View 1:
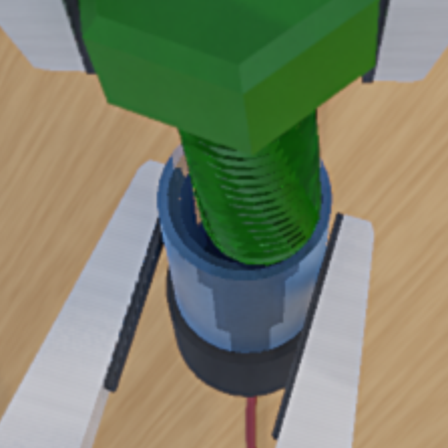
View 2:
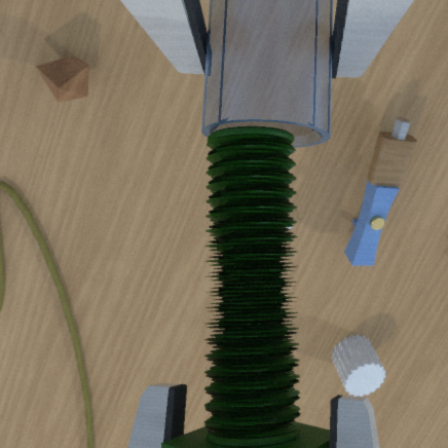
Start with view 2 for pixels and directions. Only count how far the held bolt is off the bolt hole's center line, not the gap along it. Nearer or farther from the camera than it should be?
nearer

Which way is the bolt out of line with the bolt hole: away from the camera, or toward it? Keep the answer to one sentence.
It is out of line toward the camera.

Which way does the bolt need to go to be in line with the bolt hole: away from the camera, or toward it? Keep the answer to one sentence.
It needs to go away from the camera.

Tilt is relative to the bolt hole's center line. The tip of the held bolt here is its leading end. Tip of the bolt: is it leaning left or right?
Left.

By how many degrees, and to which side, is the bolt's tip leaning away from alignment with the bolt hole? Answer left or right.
3 degrees, left

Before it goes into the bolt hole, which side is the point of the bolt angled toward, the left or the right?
It's angled toward the left.

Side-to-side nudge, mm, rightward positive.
3 mm

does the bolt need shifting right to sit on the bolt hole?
yes

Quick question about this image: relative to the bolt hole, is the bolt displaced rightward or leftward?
It's displaced leftward.
